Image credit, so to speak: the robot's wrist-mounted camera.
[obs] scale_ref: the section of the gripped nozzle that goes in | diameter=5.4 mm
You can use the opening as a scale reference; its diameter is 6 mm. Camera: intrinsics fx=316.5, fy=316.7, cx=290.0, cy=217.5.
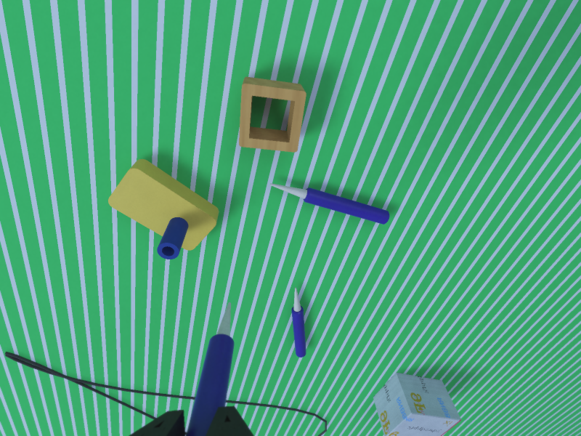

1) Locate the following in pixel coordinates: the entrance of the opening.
(168, 251)
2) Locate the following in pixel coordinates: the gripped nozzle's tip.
(229, 303)
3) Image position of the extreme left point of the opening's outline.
(161, 250)
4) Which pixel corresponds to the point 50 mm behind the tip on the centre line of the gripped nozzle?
(205, 425)
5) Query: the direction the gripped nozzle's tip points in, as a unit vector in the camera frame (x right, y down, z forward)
[-0.05, -0.39, 0.92]
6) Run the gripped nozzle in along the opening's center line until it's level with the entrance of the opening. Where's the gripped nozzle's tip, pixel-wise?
(235, 251)
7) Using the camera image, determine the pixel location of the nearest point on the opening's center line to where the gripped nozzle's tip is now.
(146, 304)
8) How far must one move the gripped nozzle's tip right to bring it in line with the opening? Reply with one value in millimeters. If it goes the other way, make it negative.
-31
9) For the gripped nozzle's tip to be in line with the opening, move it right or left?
left
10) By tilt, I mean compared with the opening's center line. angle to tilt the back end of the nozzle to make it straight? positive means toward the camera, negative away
-8.5°
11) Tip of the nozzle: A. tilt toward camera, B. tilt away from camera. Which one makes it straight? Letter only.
A
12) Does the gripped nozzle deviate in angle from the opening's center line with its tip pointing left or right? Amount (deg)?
right, 4.3°
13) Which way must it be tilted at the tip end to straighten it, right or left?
left
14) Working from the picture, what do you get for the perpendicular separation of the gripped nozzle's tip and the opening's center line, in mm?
33 mm
